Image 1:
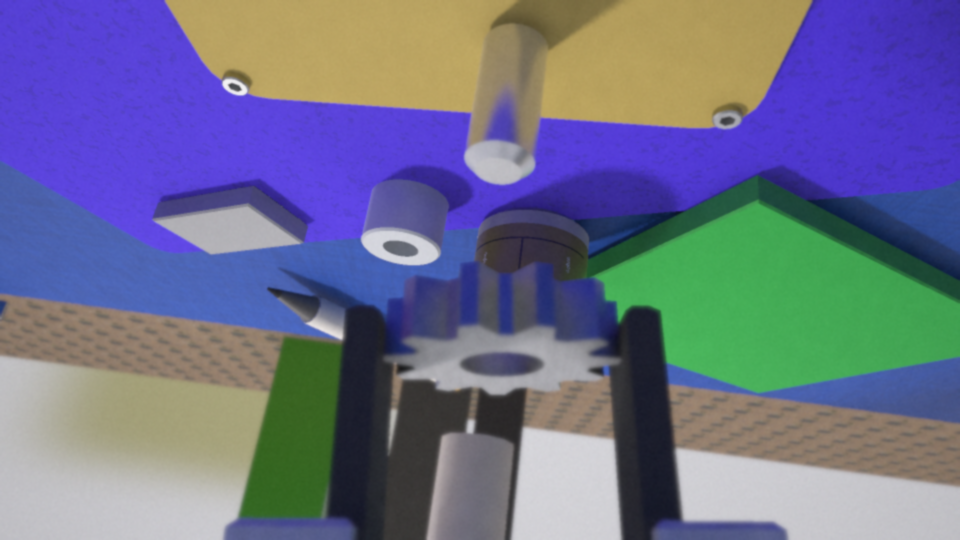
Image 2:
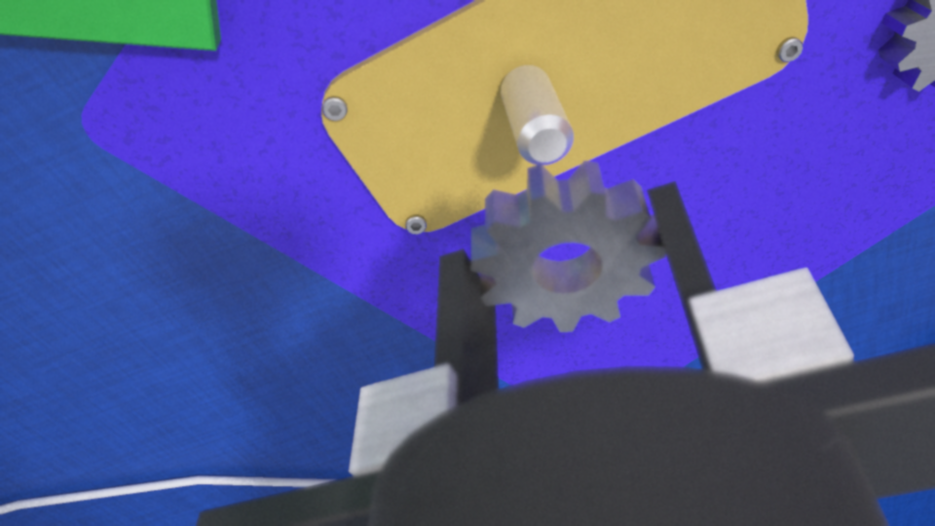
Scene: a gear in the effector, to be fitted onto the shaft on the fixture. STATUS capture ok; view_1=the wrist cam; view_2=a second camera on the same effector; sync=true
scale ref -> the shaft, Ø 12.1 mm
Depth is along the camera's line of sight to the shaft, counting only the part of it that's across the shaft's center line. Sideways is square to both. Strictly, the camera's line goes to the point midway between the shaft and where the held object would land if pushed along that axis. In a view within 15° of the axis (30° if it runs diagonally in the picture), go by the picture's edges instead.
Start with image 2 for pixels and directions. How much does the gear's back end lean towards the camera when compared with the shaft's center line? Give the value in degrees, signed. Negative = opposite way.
-1
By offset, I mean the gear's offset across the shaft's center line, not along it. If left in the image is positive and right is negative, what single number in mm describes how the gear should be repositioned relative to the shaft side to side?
-3.4 mm
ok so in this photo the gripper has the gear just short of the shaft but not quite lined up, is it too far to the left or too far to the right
too far to the left
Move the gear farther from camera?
No
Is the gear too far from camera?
Yes
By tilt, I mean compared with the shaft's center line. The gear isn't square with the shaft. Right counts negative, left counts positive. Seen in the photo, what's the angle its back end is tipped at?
7°
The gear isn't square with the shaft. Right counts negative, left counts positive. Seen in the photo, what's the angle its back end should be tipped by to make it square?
-7°
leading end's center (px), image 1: (501, 309)
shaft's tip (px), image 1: (498, 171)
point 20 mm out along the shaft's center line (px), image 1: (483, 279)
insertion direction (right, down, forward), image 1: [0.13, -0.91, 0.39]
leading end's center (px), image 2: (562, 236)
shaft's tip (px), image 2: (547, 145)
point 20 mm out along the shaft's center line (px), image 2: (568, 199)
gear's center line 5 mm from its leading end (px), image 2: (565, 254)
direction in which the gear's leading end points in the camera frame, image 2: [0.00, -0.70, 0.72]
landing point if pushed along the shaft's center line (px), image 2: (536, 163)
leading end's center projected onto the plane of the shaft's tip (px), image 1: (519, 163)
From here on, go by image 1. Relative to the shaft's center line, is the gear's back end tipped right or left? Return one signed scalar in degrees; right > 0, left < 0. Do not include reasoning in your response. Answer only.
7
